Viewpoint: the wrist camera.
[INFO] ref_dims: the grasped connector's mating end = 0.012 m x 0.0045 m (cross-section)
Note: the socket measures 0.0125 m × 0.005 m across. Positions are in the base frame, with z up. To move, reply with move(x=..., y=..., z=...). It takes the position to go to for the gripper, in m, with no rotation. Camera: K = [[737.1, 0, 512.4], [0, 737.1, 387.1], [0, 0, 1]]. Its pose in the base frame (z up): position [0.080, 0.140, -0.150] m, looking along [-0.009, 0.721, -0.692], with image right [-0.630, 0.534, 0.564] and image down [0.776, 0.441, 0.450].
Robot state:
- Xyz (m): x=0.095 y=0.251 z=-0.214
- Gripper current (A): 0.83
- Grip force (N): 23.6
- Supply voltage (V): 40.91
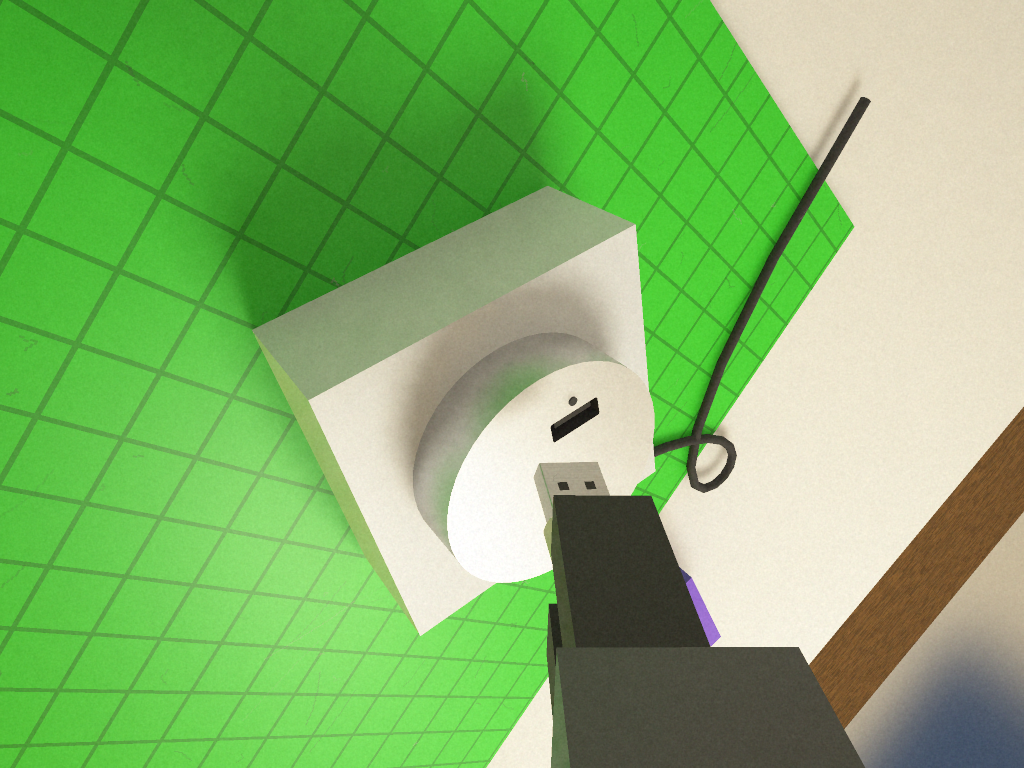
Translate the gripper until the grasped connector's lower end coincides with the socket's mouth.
move(x=0.086, y=0.259, z=-0.226)
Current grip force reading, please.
23.6 N
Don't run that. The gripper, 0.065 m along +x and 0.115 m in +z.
move(x=0.160, y=0.251, z=-0.099)
